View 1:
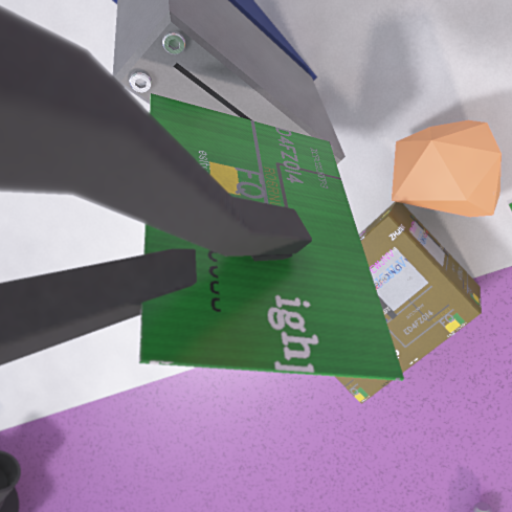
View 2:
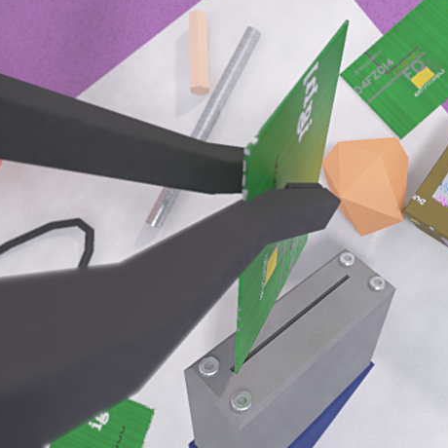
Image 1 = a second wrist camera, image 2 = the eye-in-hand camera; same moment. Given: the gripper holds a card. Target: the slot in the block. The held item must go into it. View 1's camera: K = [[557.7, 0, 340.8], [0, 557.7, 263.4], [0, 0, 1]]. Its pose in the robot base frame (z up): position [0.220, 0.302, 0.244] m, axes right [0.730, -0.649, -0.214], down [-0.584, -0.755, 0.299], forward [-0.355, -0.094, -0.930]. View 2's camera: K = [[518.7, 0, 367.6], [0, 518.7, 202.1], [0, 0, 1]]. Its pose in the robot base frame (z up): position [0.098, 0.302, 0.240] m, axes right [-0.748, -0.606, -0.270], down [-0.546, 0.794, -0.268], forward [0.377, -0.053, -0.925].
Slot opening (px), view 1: (246, 119)
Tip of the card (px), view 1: (246, 120)
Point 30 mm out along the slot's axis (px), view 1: (260, 176)
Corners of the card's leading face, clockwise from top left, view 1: (156, 94), (325, 140), (324, 142), (155, 96)
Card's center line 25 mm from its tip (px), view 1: (254, 173)
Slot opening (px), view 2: (295, 318)
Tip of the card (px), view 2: (274, 300)
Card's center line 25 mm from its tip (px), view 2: (281, 253)
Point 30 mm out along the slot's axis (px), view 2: (302, 264)
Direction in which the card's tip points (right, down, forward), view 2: [-0.20, 0.68, 0.71]
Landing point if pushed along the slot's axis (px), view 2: (273, 321)
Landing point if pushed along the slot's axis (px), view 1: (240, 98)
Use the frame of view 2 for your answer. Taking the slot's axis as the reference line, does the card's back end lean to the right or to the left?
Right
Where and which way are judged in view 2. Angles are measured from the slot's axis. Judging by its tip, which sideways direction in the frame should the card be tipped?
Right
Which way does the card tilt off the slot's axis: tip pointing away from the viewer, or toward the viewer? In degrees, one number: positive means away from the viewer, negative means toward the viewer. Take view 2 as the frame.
2.2
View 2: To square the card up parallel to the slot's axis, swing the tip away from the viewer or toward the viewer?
Toward
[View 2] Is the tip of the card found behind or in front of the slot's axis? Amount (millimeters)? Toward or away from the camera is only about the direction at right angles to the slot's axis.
1.8 mm in front
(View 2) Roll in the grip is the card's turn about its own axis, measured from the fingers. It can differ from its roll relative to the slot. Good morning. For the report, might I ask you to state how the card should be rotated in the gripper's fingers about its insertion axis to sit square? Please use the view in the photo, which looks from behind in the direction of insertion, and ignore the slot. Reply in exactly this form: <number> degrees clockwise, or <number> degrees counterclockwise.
24.0 degrees clockwise
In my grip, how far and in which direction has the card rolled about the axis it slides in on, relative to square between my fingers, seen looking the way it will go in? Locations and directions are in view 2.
24.0° counterclockwise
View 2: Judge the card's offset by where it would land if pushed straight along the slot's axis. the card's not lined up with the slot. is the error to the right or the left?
to the left
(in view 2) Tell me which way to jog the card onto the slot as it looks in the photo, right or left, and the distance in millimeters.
Right, 7.4 millimeters
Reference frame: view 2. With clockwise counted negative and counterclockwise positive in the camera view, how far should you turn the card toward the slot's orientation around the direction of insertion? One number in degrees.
-24.0°
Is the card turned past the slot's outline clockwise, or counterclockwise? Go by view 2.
counterclockwise
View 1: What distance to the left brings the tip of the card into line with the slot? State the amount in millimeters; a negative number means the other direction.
-0.3
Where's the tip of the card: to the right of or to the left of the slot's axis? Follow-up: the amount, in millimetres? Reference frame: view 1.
0.3 mm left
